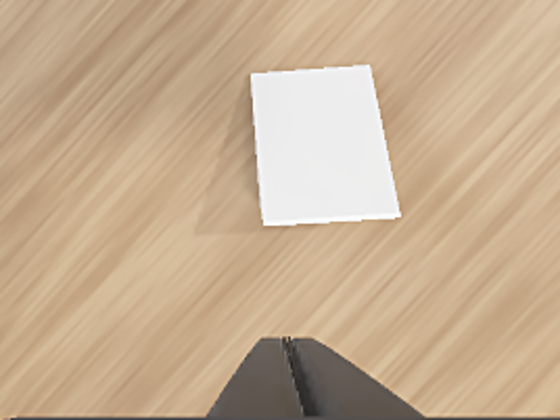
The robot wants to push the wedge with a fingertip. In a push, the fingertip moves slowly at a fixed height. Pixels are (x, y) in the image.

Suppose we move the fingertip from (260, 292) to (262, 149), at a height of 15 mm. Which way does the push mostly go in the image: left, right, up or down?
up

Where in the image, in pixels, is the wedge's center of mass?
(319, 158)

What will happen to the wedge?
It slides, and turns clockwise by about 40° (seen from above).
